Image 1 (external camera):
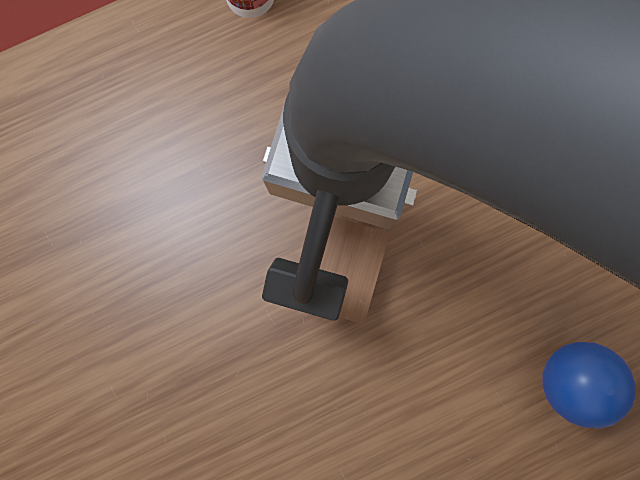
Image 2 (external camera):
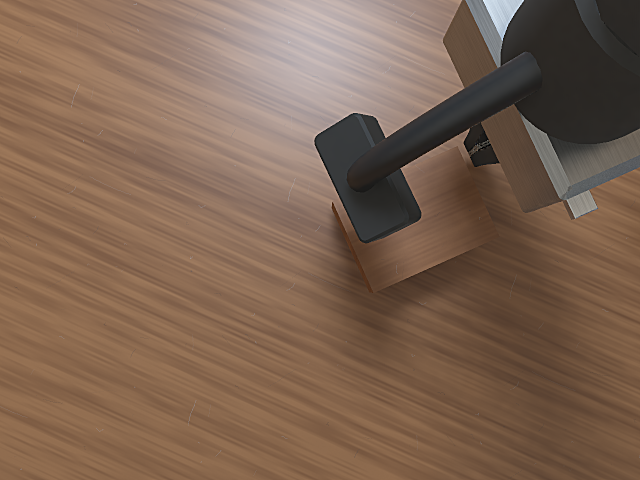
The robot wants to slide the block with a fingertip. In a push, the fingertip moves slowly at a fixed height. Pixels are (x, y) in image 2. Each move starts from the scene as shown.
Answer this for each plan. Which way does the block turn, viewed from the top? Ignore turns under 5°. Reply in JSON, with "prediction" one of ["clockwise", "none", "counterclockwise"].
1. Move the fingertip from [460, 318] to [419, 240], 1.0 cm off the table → {"prediction": "none"}
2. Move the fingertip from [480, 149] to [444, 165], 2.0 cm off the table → {"prediction": "counterclockwise"}
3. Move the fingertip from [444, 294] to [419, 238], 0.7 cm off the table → {"prediction": "none"}
